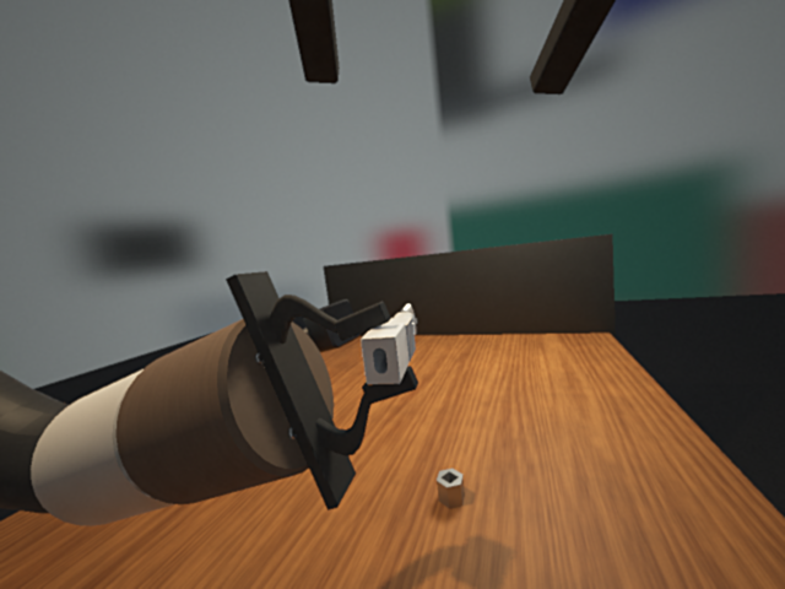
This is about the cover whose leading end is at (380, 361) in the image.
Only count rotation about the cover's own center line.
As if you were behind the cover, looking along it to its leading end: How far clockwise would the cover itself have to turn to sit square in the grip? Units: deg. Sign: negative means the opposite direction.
17.6
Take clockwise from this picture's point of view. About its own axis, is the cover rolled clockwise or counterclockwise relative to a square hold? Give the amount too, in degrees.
Clockwise, 17.6°
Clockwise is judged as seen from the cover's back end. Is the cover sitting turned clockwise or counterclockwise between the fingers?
Counterclockwise
